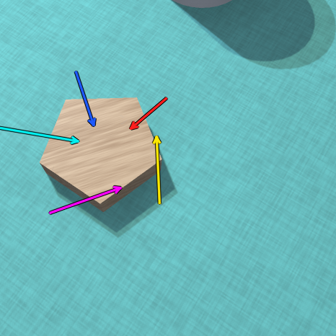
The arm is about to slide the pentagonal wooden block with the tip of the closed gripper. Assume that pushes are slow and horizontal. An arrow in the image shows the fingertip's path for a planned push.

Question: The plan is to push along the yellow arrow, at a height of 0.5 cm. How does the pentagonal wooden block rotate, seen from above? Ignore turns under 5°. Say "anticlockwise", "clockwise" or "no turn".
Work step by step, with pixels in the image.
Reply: The push goes from (159, 203) to (156, 137).
In the image, it goes mostly up.
The center of mass is at (102, 149).
The push's line passes right of the center of mass.
Pushing up, right of the center of mass, turns it counterclockwise.
Answer: anticlockwise
